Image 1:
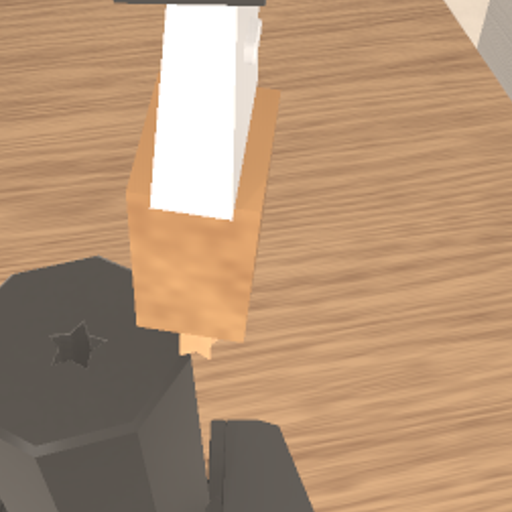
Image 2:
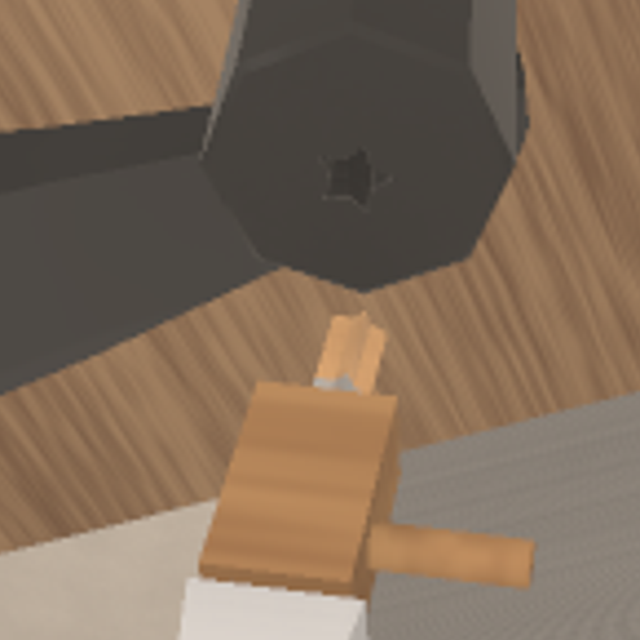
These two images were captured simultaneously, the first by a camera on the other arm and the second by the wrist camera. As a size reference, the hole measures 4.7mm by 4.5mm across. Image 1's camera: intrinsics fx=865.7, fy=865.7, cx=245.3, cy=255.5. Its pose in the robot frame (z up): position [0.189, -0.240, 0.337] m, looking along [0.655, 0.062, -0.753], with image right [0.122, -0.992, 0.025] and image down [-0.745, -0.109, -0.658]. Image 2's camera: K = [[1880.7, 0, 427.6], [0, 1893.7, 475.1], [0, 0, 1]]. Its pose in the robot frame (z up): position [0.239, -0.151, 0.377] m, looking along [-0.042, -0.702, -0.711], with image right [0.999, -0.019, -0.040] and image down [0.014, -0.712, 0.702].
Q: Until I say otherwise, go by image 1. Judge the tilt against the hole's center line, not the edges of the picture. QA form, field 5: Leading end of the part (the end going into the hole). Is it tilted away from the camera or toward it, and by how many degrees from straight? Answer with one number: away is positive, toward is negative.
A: 10°
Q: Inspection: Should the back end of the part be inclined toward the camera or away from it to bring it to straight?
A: The back end should be inclined 10° away from the camera.
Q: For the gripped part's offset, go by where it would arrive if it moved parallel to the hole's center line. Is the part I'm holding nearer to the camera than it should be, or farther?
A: It's nearer than it should be.
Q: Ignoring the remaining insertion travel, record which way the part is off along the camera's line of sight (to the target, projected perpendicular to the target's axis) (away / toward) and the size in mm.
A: Toward, 4 mm
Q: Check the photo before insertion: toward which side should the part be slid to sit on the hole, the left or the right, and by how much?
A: The left, 10 mm
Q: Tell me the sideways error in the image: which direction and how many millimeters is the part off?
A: Right, 10 mm
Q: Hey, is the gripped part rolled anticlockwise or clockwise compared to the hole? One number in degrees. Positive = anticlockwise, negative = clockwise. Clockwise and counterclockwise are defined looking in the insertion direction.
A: -1
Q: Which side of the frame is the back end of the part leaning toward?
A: Right
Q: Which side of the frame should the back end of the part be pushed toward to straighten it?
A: Left
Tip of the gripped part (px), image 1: (198, 340)
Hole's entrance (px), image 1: (75, 345)
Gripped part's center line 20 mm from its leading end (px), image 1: (205, 184)
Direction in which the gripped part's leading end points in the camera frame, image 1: [-0.07, 0.55, 0.84]
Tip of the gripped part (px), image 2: (358, 329)
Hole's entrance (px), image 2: (353, 179)
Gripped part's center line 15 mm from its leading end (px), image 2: (311, 495)
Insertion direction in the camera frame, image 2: [0.04, -0.66, 0.75]
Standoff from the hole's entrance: 2 mm
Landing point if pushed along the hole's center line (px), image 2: (360, 309)
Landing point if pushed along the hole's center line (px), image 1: (200, 356)
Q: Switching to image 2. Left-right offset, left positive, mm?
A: -1 mm
